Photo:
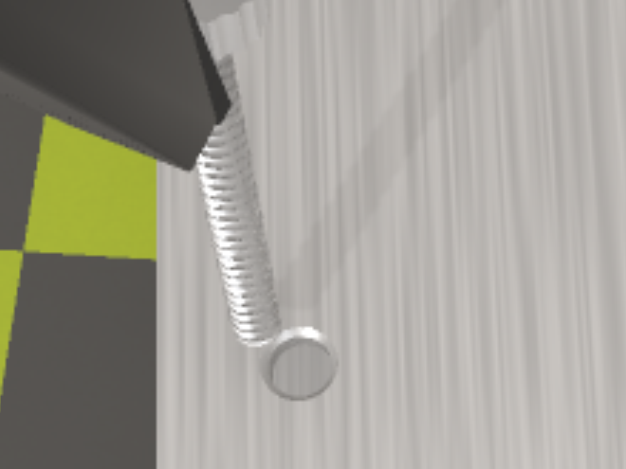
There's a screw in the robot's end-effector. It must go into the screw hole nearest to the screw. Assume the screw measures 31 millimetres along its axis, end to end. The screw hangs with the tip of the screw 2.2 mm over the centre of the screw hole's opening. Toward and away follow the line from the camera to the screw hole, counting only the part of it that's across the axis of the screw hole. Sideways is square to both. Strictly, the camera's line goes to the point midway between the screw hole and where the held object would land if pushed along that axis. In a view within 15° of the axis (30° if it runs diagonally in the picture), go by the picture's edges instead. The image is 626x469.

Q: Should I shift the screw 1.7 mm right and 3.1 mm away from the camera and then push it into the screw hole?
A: No. That move goes the wrong way. Tilt the screw's upper end 11° left and 18° towards the camera, pivoting on its leading end. Move the screw 1.7 mm right and 3.1 mm towards the camera. Then guide it straight in.
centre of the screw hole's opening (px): x=299, y=363
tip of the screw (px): x=257, y=330
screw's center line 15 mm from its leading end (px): x=227, y=181
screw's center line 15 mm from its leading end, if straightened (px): x=213, y=246
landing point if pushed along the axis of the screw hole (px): x=263, y=340
